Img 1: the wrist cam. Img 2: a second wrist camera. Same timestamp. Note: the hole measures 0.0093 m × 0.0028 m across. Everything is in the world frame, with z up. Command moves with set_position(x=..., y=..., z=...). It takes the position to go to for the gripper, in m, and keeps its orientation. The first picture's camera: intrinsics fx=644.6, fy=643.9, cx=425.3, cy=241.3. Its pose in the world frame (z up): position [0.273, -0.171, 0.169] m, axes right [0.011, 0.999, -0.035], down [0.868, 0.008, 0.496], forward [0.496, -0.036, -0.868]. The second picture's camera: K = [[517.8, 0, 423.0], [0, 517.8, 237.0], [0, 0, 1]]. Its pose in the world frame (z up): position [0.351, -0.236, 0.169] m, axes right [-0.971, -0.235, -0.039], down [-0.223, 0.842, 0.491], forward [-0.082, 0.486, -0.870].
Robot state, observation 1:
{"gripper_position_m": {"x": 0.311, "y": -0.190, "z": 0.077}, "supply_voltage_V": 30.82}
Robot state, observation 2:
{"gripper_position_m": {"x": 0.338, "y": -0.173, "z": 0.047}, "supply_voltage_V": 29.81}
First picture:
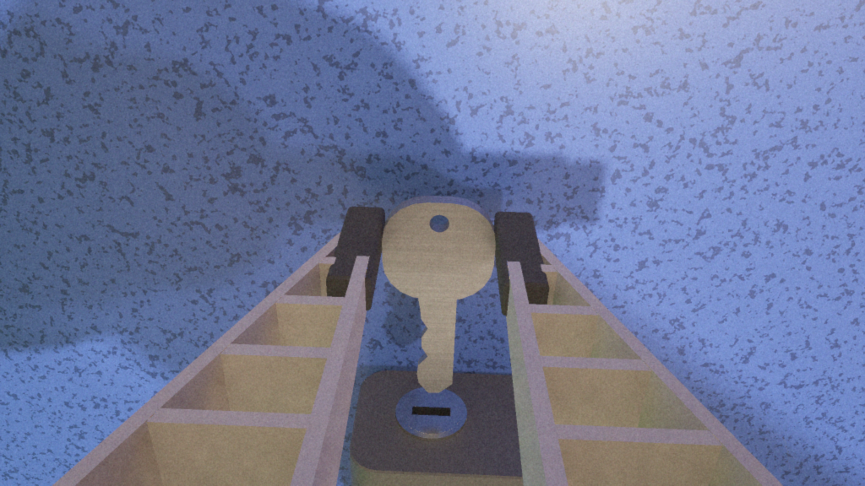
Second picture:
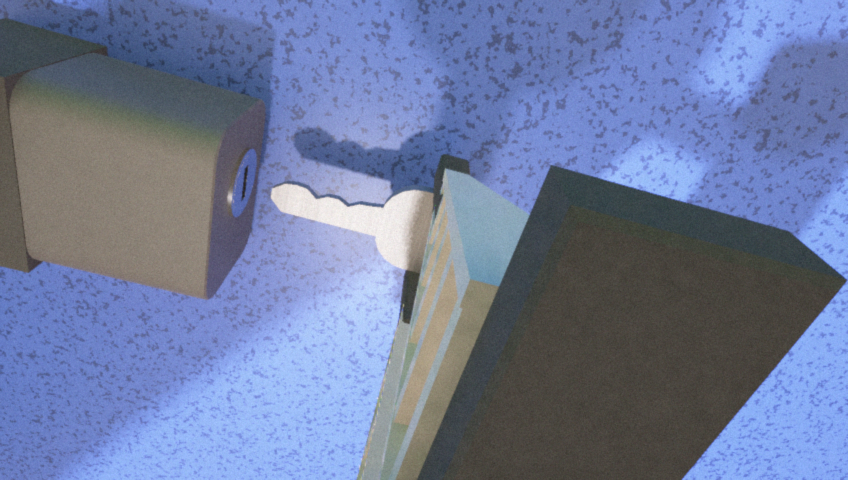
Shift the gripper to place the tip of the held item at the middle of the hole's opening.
set_position(x=0.345, y=-0.174, z=0.047)

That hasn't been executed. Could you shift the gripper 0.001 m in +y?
set_position(x=0.338, y=-0.172, z=0.047)

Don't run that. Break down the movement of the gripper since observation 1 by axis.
{"x": 0.027, "y": 0.017, "z": -0.030}

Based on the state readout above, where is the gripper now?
{"x": 0.338, "y": -0.173, "z": 0.047}
